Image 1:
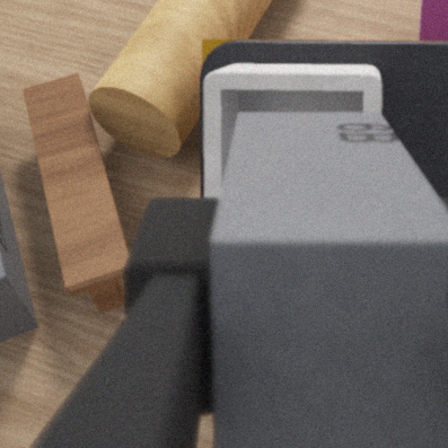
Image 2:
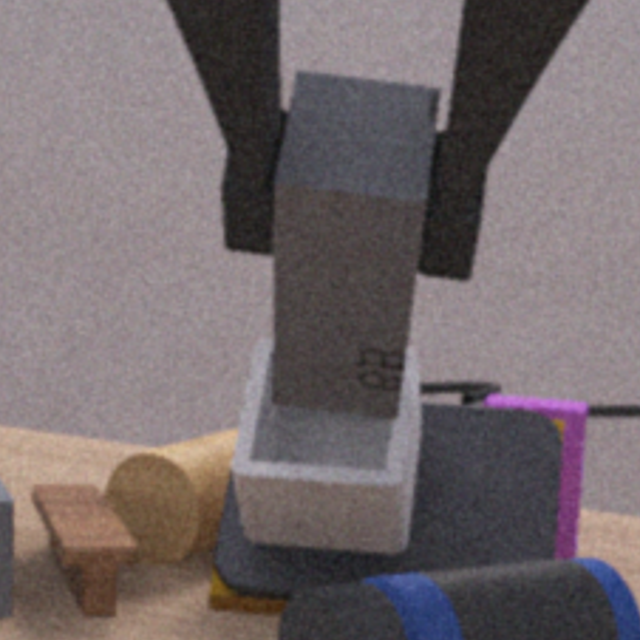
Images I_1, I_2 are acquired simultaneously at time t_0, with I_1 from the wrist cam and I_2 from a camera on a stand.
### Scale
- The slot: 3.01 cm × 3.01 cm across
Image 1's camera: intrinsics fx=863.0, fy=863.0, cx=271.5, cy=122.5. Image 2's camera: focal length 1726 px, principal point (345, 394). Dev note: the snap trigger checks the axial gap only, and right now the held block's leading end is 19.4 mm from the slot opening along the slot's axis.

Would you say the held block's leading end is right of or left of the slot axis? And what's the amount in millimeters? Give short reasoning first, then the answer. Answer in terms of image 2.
Tip at (343, 360), slot at (326, 409)
Gap along the axis ≈ 19.4 mm
Pushed straight in, it lands at (348, 412)
Its miss has a component of 21.5 px right
Scale that way ≈ 4.51 px/mm
Offset = 21.5 / 4.51 = 4.8 mm
Answer: right, 4.8 mm

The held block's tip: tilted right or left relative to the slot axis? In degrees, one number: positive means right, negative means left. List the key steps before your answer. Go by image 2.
Tip at (343, 360)
50 mm back along its center line: (353, 217)
If it were straight, that would be at (327, 200)
The difference has a component of 24.4 px right
At about 5.3 px/mm, that's 24.4 / 5.3 = 4.6 mm
Its rear end leans asin(4.6 / 50) = 5° that way, so its tip points left
Answer: -5

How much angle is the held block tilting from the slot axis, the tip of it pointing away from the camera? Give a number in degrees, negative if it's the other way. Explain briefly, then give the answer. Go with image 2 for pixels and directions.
If it were straight, the held block would be seen about 37° from end-on
It's seen about 33° from end-on
Its rear end leans 37 - 33 = 4° toward the camera, so its tip points away from the camera
Answer: 4

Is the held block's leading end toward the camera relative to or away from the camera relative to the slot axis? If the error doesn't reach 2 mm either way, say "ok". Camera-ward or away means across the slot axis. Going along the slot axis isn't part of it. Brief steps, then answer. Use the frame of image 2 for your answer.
Tip at (343, 360), slot at (326, 409)
Gap along the axis ≈ 19.4 mm
Pushed straight in, it lands at (348, 412)
Its miss has a component of 5.5 px toward the camera
Scale that way ≈ 3.66 px/mm
Offset = 5.5 / 3.66 = 1.5 mm
Answer: ok
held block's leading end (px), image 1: (308, 180)
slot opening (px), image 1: (291, 160)
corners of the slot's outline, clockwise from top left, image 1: (220, 89), (363, 91), (361, 232), (221, 228)
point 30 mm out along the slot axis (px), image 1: (276, 188)
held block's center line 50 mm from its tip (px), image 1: (324, 277)
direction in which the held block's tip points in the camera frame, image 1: [0.00, -0.19, 0.98]
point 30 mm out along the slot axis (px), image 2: (316, 326)
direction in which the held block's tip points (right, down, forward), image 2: [-0.04, 0.52, 0.85]
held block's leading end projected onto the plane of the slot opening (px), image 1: (314, 163)

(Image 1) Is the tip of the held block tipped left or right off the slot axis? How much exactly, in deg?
left, 6°

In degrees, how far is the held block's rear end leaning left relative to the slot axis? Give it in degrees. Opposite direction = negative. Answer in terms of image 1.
-6
